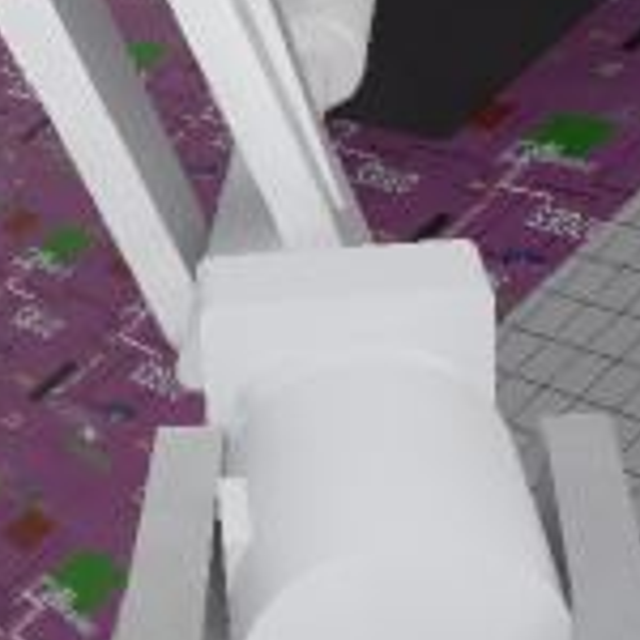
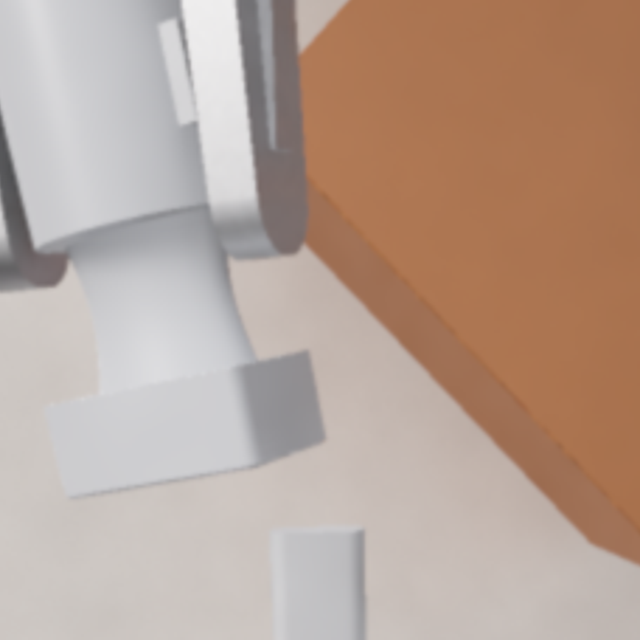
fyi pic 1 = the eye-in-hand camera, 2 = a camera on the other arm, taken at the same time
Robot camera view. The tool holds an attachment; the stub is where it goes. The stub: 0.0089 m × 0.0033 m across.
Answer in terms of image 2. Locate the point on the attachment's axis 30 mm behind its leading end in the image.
(119,117)
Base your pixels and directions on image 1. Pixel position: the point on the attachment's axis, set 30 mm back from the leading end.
(385,558)
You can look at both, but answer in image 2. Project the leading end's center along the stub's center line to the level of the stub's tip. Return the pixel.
(201,533)
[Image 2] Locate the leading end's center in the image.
(198,470)
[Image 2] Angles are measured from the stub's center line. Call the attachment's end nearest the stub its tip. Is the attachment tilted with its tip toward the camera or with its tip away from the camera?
It's tilted 2° with its tip toward the camera.
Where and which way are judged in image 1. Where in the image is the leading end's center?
(340,339)
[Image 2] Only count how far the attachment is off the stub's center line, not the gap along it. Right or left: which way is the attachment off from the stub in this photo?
It's off to the left.
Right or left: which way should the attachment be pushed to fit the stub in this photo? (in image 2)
It should be pushed to the right.
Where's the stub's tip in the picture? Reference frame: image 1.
(227,359)
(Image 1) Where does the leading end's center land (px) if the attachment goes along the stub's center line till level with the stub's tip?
(345,301)
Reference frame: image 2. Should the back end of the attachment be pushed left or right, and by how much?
Right, 10°
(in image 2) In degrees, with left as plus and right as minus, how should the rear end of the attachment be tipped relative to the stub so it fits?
-10°
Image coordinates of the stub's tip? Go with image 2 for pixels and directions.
(316,529)
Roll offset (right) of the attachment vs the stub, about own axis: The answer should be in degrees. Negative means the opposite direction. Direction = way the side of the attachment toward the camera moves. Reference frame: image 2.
-25
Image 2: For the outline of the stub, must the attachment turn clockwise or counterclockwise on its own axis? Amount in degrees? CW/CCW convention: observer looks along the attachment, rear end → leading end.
Counterclockwise, 25°
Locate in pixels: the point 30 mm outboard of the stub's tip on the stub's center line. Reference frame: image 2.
(307,178)
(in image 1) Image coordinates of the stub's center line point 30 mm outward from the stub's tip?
(176,589)
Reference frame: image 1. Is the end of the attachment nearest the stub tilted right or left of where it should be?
left
